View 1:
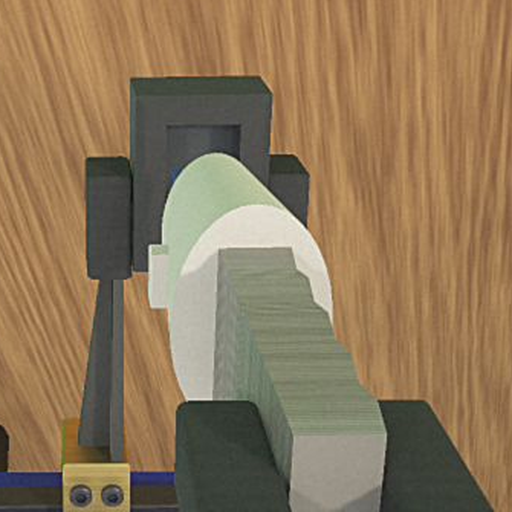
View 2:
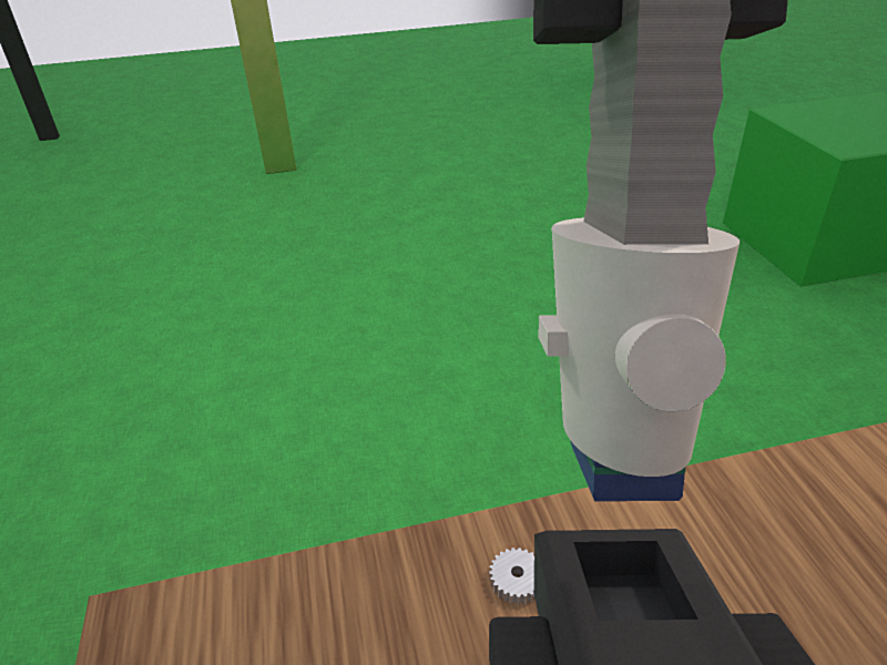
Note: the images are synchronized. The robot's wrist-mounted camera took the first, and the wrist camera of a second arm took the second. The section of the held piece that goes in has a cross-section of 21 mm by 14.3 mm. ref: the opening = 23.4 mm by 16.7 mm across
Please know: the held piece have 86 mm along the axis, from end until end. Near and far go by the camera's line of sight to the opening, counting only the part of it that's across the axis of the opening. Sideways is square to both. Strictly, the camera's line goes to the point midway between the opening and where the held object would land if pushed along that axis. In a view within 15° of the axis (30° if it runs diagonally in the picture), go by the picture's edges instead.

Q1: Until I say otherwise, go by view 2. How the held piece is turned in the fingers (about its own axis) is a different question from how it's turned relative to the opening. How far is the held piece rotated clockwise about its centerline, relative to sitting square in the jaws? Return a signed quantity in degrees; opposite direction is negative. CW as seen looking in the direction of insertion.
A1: 0

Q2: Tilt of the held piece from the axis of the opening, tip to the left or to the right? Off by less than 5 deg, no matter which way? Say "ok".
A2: ok
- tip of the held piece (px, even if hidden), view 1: (205, 214)
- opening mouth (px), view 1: (202, 172)
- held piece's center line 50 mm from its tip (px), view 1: (262, 355)
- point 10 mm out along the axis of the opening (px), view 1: (209, 190)
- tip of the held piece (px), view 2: (621, 472)
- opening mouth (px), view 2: (630, 577)
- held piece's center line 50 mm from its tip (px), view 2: (641, 179)
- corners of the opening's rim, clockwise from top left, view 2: (573, 541), (656, 540), (698, 619), (598, 620)
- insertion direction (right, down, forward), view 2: [0.02, 0.96, 0.27]
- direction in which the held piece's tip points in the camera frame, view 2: [0.01, 0.96, 0.27]
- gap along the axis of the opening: 21.2 mm
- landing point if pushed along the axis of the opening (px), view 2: (615, 577)
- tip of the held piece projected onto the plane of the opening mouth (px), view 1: (190, 173)

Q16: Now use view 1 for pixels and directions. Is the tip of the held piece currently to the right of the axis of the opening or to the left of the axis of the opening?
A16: left

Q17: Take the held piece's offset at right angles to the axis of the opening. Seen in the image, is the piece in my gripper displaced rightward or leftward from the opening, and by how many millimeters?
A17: Leftward, 2.6 mm
